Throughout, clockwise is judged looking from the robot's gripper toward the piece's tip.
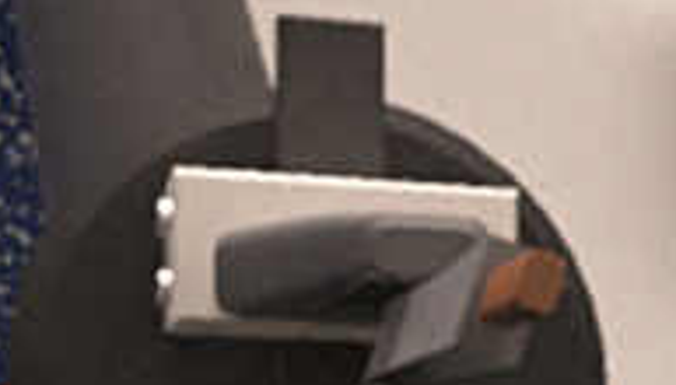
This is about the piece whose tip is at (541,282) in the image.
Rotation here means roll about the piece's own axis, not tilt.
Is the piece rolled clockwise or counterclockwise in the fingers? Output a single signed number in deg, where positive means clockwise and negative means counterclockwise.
-18
